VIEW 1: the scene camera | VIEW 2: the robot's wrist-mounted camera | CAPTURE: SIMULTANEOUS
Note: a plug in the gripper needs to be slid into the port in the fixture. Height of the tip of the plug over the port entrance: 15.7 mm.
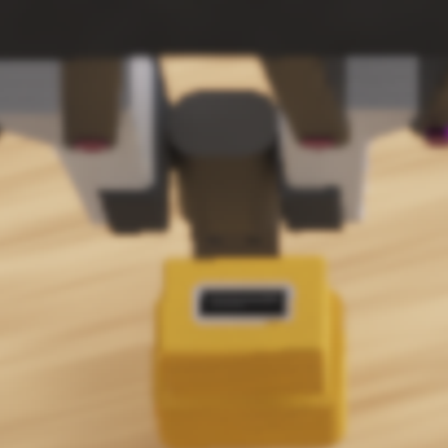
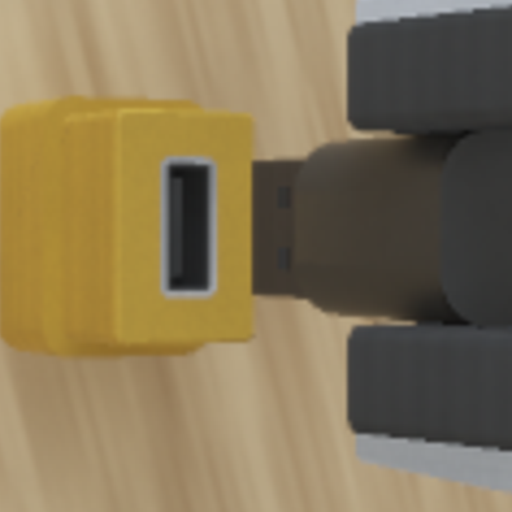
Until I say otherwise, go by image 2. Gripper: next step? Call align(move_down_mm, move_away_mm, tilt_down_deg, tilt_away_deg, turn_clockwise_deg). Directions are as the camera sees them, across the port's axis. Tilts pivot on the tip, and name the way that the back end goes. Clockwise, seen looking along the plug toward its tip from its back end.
align(-0.1, 0.0, 0, 0, 0)

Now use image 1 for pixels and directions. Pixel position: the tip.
[236, 246]

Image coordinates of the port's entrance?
[243, 302]

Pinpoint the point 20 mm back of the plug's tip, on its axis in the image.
[228, 171]

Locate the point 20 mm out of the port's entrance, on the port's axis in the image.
[235, 230]

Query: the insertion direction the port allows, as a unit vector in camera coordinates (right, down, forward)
[-0.06, 0.53, 0.84]

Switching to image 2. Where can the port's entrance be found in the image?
[188, 227]

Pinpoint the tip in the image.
[271, 228]

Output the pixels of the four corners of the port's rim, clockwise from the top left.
[166, 163], [210, 164], [210, 290], [166, 291]

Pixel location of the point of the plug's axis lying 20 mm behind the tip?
[398, 228]

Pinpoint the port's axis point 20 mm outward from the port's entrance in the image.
[295, 227]

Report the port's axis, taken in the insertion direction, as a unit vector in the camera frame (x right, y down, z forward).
[-0.43, 0.00, 0.90]

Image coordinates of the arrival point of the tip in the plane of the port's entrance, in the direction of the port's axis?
[188, 228]

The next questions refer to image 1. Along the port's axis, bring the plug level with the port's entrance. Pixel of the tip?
[242, 302]

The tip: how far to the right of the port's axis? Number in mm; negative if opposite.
-0.1
